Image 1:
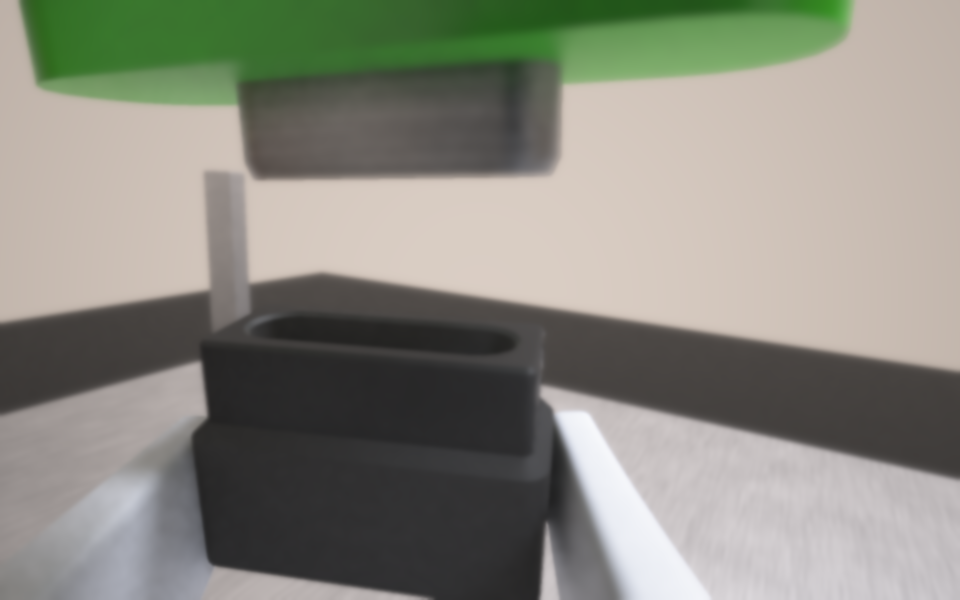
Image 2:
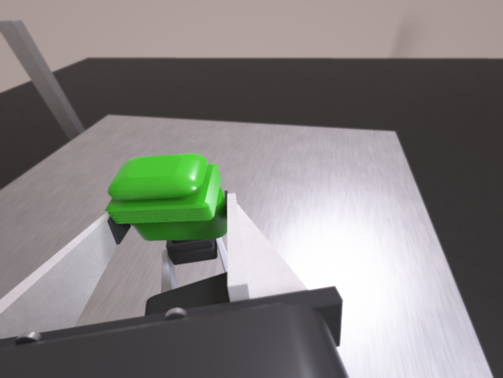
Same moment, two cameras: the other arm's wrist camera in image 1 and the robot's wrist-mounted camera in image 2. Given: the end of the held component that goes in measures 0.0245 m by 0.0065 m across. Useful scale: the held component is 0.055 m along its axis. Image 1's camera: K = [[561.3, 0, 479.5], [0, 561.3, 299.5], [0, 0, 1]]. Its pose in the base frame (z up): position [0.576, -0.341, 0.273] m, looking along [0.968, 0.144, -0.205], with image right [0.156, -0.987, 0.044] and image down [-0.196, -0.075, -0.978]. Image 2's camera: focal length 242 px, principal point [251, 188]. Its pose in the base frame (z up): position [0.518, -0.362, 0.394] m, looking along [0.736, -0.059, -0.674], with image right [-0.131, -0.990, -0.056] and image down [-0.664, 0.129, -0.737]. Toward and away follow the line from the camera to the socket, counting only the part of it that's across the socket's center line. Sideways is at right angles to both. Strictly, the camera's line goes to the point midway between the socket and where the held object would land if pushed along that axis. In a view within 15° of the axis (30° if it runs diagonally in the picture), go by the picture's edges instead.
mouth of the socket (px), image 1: [381, 331]
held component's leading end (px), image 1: [394, 177]
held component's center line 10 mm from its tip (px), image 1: [386, 30]
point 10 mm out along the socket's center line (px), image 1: [378, 225]
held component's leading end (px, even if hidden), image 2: [188, 233]
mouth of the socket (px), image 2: [188, 236]
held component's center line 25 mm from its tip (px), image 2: [175, 207]
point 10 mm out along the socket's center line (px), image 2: [184, 228]
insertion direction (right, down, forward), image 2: [0.05, 0.68, 0.73]
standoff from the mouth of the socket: 14.8 mm
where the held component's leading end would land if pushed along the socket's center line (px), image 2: [193, 245]
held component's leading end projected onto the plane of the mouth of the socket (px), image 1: [397, 364]
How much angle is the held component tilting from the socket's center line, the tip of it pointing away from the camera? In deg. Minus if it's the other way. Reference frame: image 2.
-3.3
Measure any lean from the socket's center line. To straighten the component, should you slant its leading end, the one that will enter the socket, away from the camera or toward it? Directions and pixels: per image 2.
away
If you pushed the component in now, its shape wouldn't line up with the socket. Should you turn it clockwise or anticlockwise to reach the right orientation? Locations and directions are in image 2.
Turn it anticlockwise.
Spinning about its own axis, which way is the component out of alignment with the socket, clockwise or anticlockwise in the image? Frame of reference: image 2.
It's out clockwise.
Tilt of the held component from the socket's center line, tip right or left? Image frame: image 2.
right
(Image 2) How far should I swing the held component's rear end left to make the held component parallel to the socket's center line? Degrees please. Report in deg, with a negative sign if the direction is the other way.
-1.9
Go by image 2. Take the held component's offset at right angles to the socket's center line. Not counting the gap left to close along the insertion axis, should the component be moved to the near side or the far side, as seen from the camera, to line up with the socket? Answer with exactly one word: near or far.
far
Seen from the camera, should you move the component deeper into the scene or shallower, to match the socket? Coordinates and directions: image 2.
Deeper
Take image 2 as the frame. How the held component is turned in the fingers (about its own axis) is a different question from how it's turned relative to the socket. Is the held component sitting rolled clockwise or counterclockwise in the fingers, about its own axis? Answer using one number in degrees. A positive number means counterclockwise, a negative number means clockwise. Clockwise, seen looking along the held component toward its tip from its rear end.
-9.8
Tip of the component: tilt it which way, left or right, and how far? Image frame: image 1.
2.1° to the left
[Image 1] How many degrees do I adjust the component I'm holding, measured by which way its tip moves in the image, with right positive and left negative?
-2.1°
